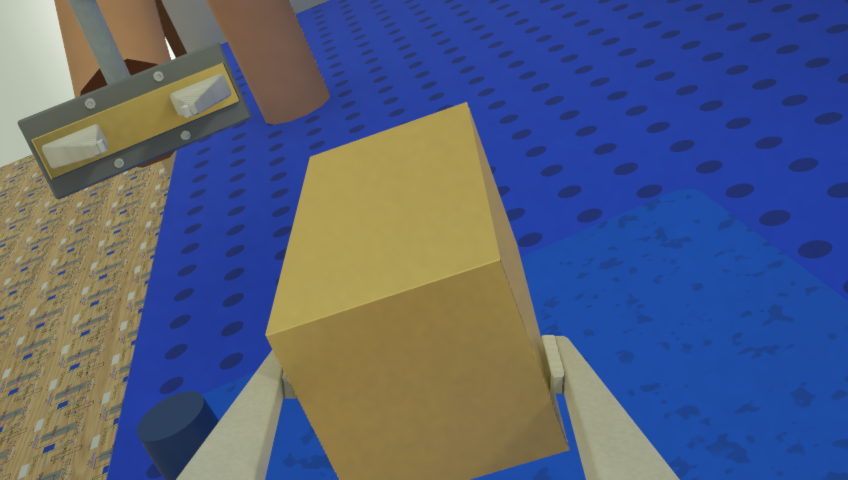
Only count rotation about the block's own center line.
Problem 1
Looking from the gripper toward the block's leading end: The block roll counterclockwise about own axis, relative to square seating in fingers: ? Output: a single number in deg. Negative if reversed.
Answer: 19
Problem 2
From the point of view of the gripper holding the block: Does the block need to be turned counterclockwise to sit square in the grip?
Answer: No
